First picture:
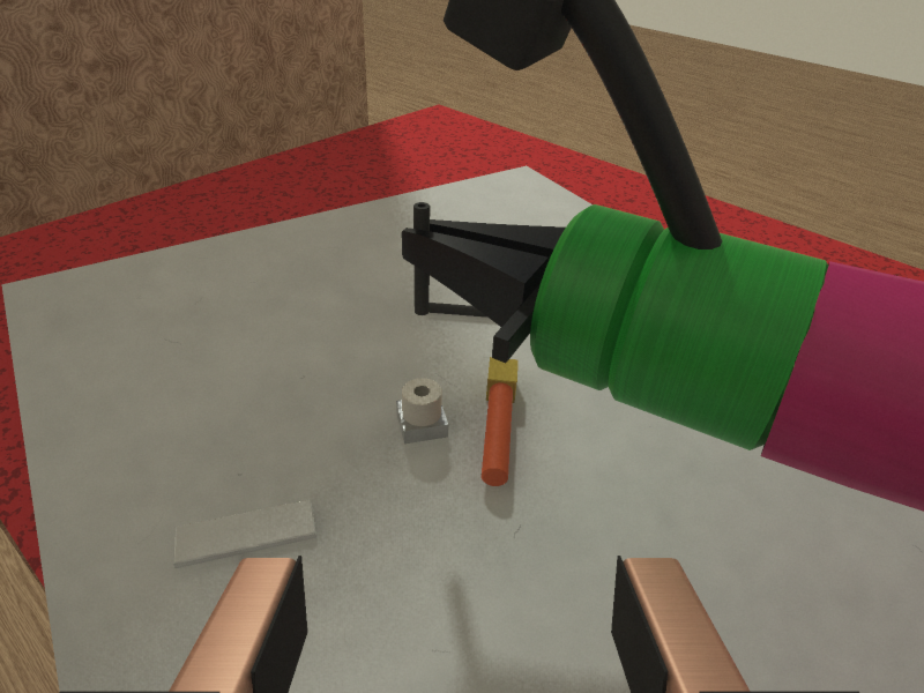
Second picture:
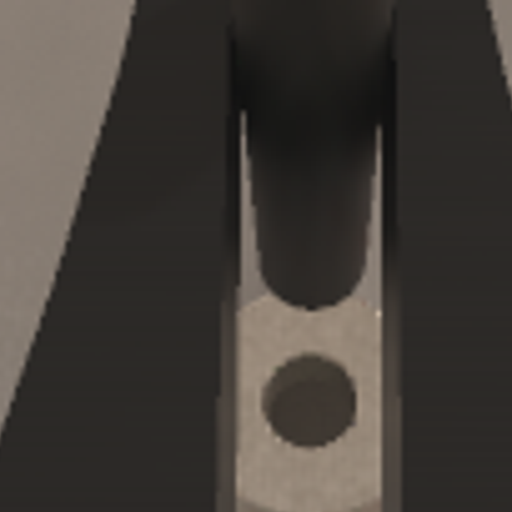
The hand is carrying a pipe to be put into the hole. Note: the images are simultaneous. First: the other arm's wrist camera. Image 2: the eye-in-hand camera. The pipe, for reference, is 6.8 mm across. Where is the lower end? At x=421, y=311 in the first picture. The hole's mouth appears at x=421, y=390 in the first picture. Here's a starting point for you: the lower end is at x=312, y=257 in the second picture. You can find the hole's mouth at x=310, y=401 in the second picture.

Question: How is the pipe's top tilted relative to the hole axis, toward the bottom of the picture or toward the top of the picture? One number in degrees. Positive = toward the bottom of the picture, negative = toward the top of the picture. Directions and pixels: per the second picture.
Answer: 0
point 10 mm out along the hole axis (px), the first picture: x=421, y=375
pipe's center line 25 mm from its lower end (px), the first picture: x=421, y=264
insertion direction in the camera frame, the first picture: [-0.04, 0.78, 0.62]
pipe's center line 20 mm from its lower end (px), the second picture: x=312, y=162
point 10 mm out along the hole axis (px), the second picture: x=310, y=379
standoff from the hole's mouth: 49.0 mm
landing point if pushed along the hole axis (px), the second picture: x=311, y=398
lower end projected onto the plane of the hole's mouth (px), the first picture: x=421, y=390
